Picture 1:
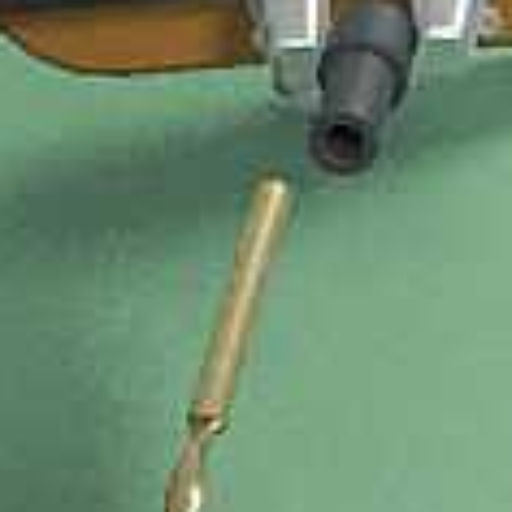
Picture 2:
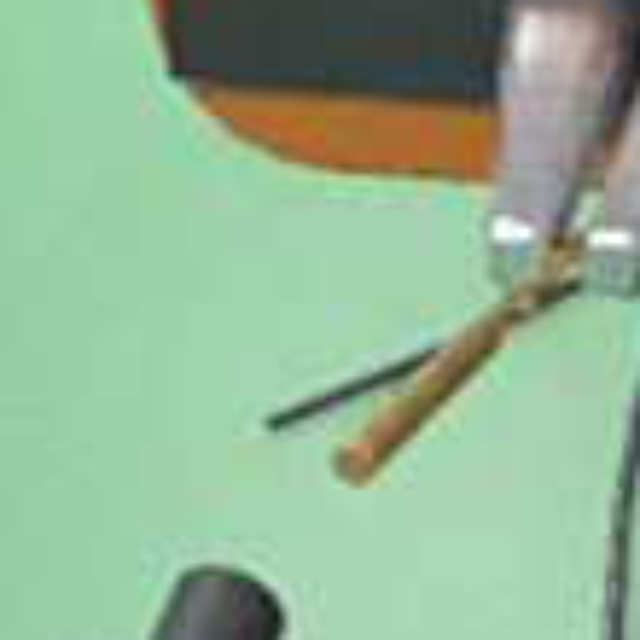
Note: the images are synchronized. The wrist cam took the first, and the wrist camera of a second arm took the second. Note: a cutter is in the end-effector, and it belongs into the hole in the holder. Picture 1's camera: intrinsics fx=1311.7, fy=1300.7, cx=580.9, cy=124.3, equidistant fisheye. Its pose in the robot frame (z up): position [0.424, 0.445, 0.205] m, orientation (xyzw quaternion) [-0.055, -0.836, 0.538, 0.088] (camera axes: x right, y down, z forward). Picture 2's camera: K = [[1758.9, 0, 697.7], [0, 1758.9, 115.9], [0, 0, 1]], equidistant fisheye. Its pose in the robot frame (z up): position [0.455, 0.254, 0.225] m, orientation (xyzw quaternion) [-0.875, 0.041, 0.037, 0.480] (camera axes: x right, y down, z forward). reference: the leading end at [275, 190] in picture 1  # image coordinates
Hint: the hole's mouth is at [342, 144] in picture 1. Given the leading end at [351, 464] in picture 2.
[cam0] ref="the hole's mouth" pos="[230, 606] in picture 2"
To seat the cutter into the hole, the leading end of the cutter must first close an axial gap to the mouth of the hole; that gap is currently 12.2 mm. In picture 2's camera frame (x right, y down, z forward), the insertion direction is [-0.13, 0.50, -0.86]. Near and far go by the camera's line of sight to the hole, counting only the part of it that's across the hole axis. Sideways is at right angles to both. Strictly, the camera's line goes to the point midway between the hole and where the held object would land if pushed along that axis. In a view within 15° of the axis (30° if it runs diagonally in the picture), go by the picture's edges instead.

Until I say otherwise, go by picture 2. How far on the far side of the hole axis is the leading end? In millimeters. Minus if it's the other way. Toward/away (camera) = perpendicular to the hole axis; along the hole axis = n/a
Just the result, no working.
-3.5
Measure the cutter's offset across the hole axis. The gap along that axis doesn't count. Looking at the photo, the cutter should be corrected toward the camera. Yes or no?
No
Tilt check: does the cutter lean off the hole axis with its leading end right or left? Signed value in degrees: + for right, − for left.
-12.7
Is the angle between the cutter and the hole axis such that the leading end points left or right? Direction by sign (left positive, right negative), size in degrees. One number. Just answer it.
12.7
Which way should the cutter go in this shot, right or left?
It should go left.
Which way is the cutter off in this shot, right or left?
It's off to the right.
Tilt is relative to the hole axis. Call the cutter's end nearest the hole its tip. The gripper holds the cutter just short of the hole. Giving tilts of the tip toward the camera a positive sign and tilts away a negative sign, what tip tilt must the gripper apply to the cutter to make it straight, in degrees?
-14.1°
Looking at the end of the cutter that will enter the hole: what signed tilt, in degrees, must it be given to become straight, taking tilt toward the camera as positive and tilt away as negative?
-14.1°
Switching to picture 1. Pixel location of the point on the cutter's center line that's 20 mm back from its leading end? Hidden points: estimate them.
[221, 367]
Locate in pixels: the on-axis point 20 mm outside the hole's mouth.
[311, 250]
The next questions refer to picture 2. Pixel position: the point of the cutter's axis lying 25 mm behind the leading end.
[479, 343]
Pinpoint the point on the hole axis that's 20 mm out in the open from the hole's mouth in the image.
[324, 403]
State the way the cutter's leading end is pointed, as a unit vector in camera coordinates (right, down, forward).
[-0.22, 0.20, -0.95]
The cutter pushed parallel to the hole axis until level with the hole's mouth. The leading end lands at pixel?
[294, 596]
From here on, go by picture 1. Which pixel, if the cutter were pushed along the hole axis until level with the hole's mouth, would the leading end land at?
[297, 129]
